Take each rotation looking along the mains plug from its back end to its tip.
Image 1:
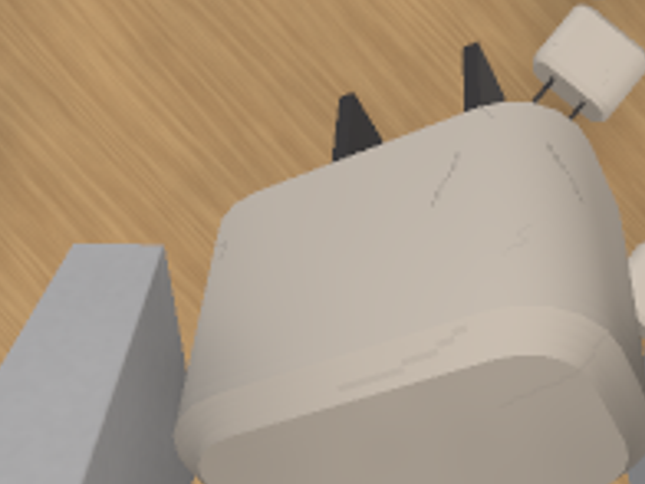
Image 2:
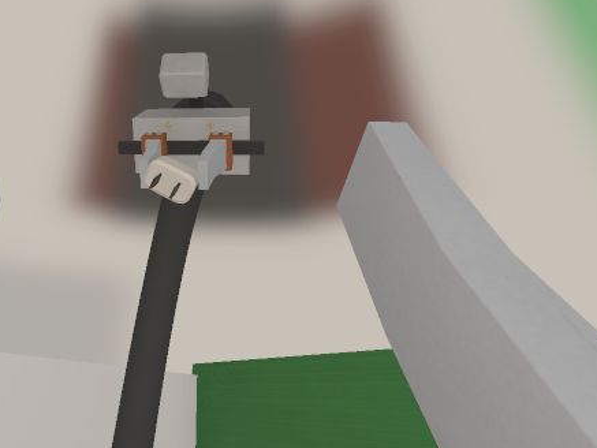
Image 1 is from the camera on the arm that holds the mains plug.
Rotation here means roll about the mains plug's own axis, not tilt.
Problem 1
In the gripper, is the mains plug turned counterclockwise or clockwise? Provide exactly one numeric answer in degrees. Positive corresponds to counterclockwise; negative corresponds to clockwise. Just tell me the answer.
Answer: 26
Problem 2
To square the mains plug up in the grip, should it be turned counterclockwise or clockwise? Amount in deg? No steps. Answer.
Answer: Clockwise, 26°
